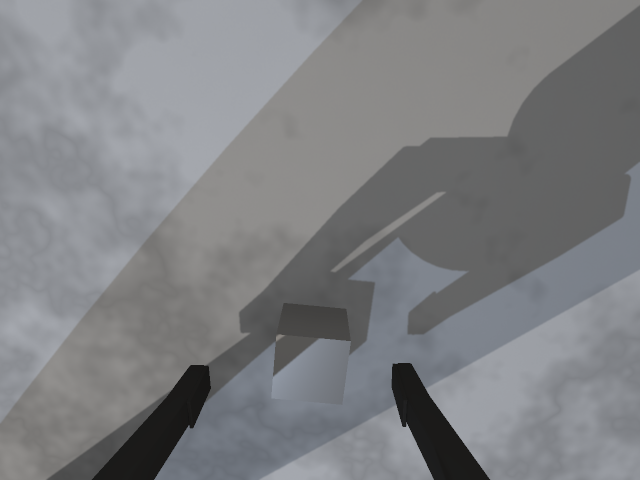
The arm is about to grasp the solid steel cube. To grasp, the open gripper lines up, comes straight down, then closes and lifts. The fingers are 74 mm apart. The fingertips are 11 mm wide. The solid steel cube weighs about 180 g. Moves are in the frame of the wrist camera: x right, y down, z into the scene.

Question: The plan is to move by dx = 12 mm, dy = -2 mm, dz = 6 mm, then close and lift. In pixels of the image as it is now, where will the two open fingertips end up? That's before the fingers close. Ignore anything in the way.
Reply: [241, 366] and [416, 364]

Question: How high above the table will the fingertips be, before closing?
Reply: 18 mm

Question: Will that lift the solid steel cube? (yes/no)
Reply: yes
